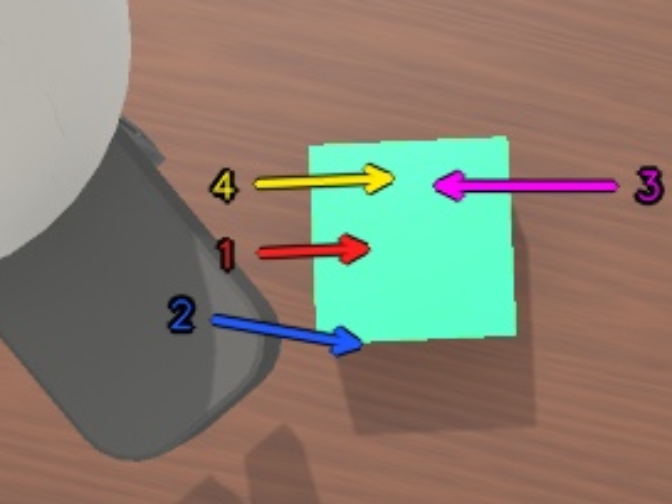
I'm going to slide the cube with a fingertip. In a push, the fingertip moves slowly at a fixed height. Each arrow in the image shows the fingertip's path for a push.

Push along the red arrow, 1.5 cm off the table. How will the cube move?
It slides along with almost no turn.
